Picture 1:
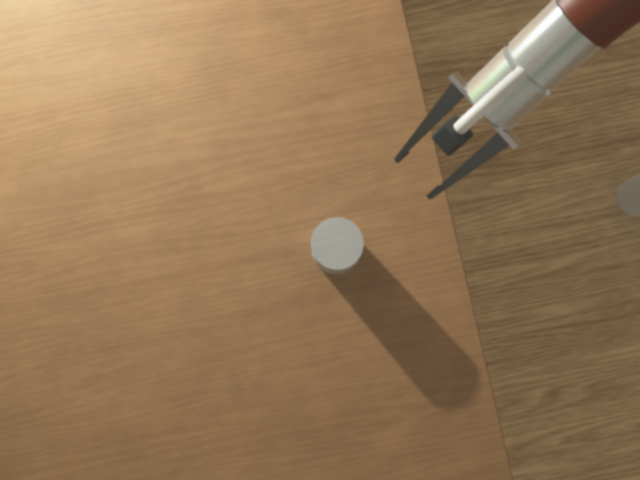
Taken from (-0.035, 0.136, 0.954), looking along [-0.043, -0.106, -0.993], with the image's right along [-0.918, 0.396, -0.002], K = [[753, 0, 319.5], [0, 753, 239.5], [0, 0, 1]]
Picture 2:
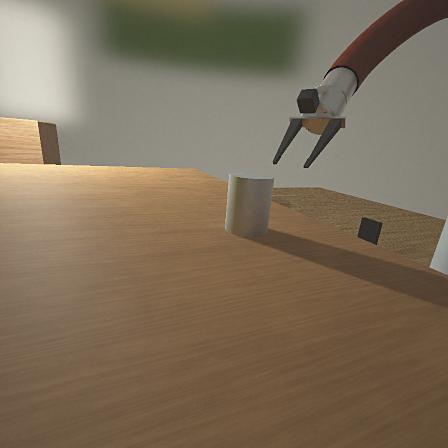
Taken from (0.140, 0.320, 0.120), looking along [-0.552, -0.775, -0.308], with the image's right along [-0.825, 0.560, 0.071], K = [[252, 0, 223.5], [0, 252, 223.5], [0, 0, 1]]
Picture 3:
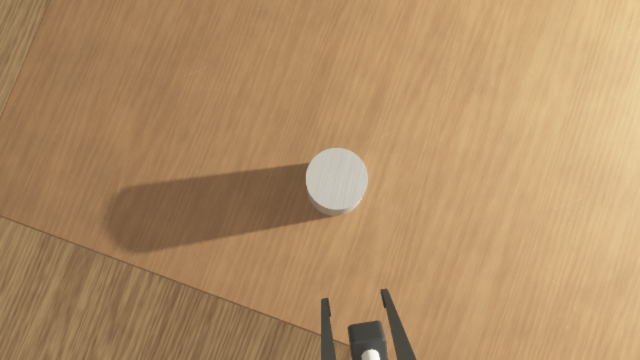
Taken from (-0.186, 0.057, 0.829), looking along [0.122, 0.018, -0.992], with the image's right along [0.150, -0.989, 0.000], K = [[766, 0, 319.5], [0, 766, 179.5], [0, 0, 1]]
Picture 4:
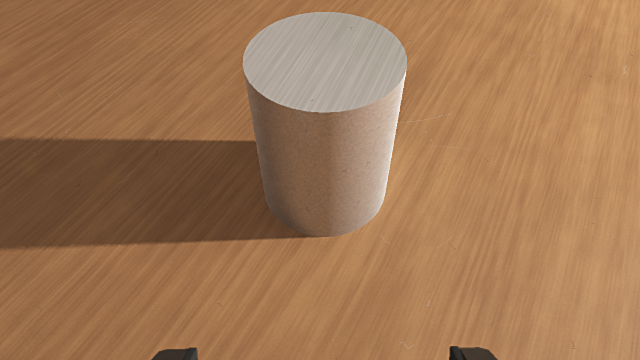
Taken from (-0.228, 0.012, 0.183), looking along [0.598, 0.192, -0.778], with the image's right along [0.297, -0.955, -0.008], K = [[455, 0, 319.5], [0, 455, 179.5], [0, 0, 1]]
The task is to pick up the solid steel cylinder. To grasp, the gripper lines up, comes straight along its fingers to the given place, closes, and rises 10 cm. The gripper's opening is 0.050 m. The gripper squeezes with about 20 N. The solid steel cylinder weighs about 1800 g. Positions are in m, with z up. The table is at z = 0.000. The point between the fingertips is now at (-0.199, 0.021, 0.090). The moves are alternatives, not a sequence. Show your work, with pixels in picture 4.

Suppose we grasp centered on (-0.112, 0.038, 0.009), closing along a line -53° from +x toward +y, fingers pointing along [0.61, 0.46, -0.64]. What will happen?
Open fingertips: (291, 233) and (393, 202)
Their height above the table: 0.009 m
Way in: clear.
The fingers overlap it by 0.006 m from their tips.
They meet a corner or a slope.
That's too steep for friction to hold.
Answer: It slips out as the fingers close.

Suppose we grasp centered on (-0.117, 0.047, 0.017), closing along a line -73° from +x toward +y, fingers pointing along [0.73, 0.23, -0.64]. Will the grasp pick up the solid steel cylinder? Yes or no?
Open fingertips: (265, 210) and (378, 210)
Their height above the table: 0.017 m
Way in: clear.
The fingers overlap it by 0.006 m from their tips.
They meet a corner or a slope.
That's too steep for friction to hold.
Answer: No

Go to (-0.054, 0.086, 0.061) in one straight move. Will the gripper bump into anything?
Path of the gripper's tip: (323, 356) to (282, 31)
Height above the table: 0.090 m to 0.061 m
After 0.088 m, a finger hits the solid steel cylinder at (366, 110).
Answer: Yes.
